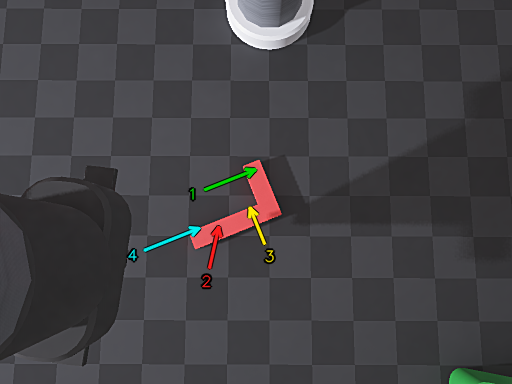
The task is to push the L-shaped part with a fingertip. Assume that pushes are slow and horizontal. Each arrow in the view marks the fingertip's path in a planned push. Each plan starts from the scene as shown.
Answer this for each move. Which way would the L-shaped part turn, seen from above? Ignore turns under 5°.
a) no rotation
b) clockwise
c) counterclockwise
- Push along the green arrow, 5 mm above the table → b
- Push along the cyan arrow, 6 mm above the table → a
